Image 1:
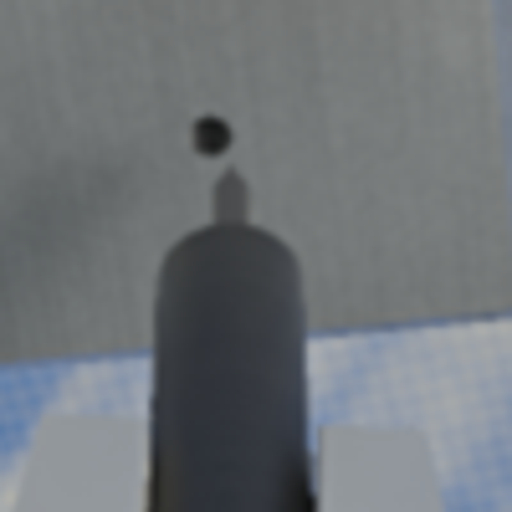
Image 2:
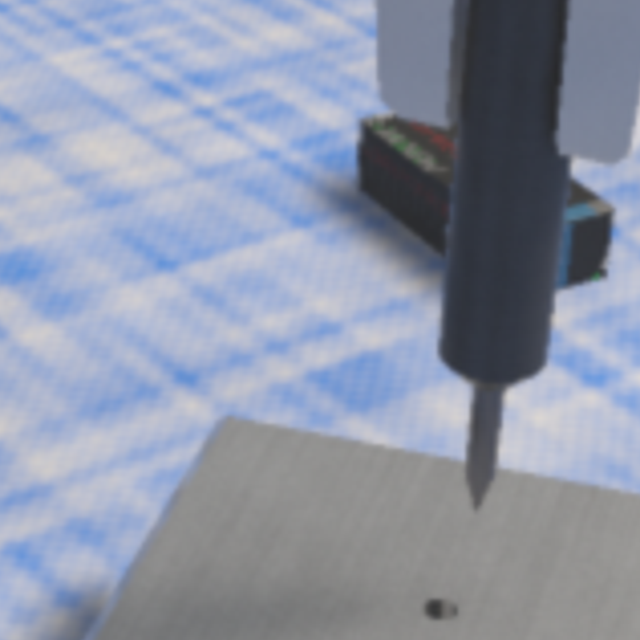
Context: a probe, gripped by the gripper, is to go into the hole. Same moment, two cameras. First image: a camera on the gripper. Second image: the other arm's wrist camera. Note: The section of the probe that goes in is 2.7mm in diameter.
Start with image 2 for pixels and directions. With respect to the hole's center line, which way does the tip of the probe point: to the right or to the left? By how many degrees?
1 deg left

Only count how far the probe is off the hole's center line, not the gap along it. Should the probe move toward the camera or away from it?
toward

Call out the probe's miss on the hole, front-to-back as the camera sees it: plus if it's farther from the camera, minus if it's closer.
+1.8 mm

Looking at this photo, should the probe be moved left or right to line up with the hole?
It should be moved left.

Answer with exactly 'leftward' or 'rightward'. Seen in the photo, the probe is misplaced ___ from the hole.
rightward

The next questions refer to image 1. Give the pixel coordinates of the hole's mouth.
(210, 136)

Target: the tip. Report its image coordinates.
(231, 166)

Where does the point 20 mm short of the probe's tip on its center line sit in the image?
(230, 325)

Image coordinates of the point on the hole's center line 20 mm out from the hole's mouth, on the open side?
(200, 277)

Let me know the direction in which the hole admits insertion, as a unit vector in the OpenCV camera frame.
[0.08, -0.56, 0.83]

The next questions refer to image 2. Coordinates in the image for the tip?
(476, 510)

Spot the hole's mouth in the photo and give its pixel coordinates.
(440, 609)

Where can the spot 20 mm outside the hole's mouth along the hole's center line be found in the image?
(457, 412)

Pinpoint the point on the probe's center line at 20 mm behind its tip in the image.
(497, 307)

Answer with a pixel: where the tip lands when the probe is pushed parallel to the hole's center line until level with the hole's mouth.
(467, 599)

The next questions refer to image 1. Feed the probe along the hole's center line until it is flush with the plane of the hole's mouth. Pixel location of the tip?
(234, 104)
